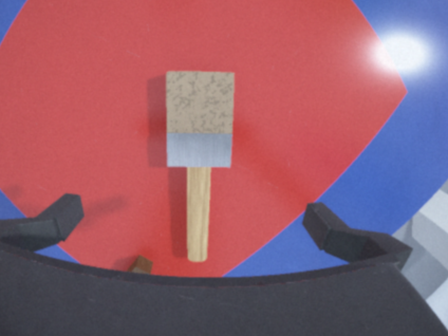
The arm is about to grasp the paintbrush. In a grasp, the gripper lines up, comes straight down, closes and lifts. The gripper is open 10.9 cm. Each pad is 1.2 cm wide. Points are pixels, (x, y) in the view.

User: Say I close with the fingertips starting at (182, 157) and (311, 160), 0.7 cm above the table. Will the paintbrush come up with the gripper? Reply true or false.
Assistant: false
